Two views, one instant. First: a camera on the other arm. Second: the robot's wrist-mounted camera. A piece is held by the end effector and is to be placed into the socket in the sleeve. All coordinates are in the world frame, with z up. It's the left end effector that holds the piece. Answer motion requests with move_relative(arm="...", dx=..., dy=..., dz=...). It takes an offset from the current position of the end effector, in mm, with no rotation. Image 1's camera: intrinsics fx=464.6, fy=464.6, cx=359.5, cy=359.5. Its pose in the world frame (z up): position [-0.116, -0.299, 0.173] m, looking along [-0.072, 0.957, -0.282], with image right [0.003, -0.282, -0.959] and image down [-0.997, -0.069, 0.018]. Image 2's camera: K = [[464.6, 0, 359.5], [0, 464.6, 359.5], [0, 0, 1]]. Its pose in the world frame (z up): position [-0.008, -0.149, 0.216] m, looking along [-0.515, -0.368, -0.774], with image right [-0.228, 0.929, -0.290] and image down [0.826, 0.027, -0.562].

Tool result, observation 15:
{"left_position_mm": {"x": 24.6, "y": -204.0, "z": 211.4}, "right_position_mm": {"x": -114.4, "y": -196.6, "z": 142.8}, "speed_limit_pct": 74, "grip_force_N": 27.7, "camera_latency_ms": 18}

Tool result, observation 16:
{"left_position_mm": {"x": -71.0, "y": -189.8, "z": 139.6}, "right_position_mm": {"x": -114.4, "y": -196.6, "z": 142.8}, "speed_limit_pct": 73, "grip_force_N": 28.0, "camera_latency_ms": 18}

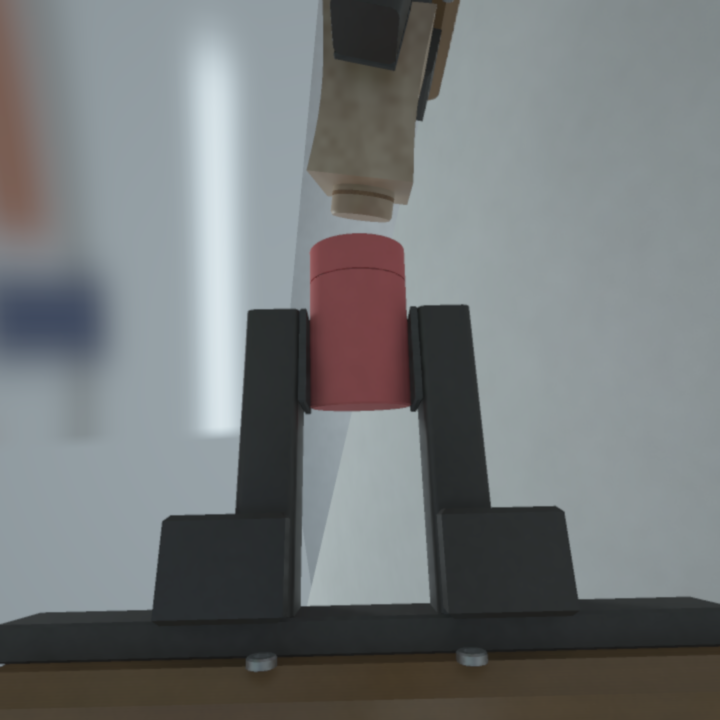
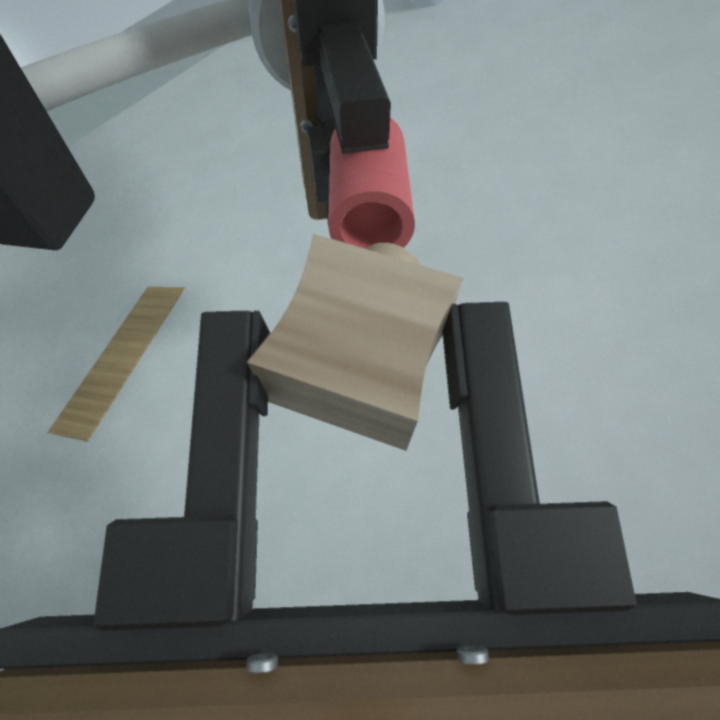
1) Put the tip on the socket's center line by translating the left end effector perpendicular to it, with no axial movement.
move_relative(arm="left", dx=1.2, dy=-4.1, dz=2.5)
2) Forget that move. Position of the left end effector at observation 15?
{"x": 24.6, "y": -204.0, "z": 211.4}
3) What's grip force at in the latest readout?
28.0 N
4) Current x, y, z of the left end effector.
{"x": -71.0, "y": -189.8, "z": 139.6}
